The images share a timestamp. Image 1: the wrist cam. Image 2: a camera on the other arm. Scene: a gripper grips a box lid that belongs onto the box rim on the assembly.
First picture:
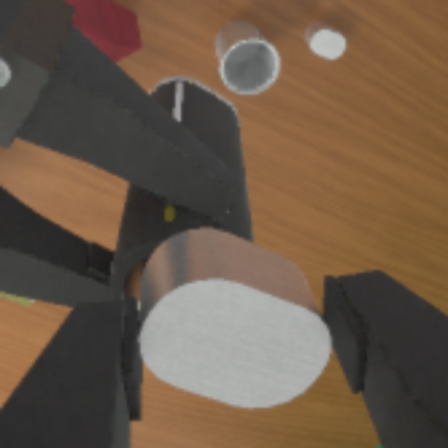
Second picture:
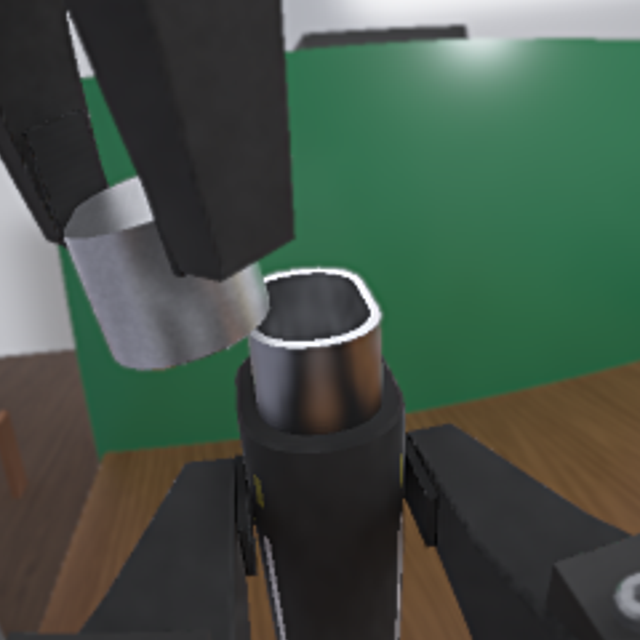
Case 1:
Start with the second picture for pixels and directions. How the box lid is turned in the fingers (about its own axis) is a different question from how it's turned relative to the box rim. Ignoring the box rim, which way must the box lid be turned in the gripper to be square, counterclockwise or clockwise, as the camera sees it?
It must be turned counterclockwise in the gripper.

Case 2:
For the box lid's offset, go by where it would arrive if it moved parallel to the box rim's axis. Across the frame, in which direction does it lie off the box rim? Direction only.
left

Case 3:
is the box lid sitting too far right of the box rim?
no

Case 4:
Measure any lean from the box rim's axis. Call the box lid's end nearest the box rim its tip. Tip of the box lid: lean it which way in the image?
Left

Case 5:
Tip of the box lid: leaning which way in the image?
Right

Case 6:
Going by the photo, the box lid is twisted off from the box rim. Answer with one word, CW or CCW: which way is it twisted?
CCW

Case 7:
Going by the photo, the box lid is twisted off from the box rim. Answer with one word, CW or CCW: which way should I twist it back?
CW

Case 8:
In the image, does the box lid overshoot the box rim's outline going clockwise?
No.

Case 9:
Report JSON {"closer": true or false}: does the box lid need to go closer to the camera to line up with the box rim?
{"closer": false}

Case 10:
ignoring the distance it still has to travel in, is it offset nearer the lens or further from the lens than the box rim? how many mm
nearer the lens, 1.7 mm

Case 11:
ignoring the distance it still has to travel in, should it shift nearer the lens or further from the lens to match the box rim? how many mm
further from the lens, 1.7 mm
